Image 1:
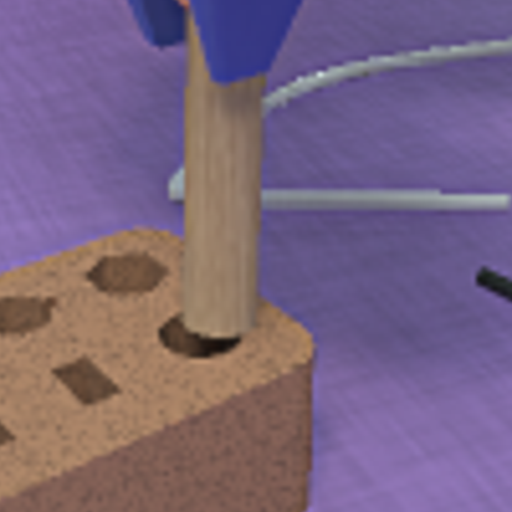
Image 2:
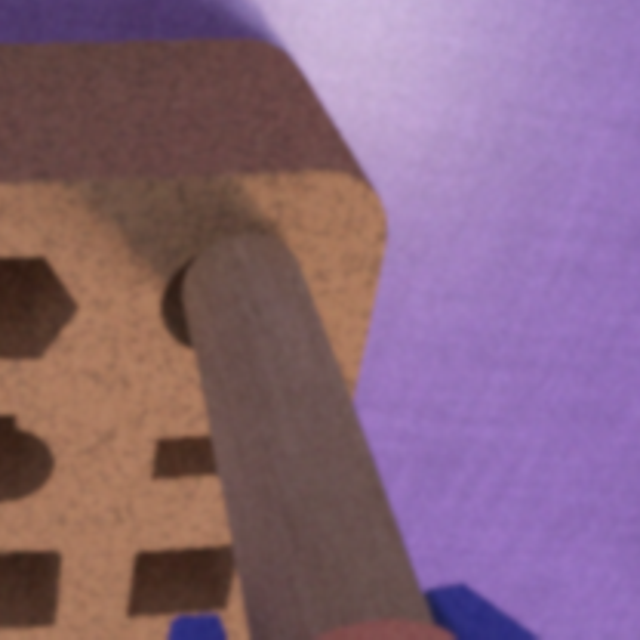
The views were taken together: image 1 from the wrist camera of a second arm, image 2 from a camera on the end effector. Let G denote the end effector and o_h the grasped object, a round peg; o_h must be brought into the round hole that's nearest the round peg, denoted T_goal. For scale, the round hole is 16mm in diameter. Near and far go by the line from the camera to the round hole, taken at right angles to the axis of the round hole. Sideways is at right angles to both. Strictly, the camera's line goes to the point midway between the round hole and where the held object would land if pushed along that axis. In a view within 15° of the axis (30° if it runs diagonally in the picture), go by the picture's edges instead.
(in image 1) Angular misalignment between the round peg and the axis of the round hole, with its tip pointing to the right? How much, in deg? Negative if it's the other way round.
-2
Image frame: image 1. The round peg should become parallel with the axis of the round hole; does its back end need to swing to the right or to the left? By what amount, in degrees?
Left, 2°
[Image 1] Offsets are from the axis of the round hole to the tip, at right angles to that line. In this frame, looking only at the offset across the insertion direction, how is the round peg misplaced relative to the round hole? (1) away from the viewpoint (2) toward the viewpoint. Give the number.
1
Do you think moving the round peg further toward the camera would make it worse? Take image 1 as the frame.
No
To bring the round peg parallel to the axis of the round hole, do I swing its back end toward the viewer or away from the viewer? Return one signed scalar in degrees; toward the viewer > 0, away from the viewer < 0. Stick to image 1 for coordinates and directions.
7
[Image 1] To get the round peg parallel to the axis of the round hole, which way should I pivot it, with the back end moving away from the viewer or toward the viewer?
Toward
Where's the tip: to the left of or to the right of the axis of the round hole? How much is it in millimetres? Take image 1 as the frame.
Right, 3.4 mm
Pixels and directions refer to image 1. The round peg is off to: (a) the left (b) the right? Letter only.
b
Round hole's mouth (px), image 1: [201, 333]
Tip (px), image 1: [219, 319]
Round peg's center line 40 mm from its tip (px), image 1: [224, 118]
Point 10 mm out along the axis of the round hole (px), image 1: [200, 288]
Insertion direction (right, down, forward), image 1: [0.01, 0.90, 0.44]
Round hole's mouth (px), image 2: [227, 300]
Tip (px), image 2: [243, 287]
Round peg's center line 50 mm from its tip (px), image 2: [329, 593]
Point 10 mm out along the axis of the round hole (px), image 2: [245, 353]
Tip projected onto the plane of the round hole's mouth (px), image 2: [239, 276]
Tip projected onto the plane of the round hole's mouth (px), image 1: [219, 329]
